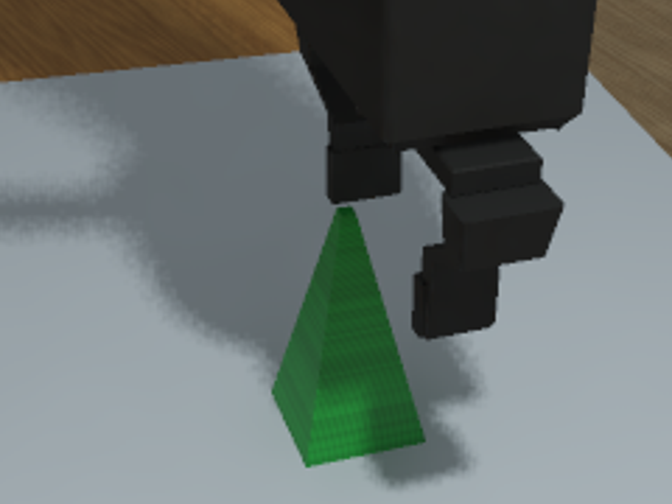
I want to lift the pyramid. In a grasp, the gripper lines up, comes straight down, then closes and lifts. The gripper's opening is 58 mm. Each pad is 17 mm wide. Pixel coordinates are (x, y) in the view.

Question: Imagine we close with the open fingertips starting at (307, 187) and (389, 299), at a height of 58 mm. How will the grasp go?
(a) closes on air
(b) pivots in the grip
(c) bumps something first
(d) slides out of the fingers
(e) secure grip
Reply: e
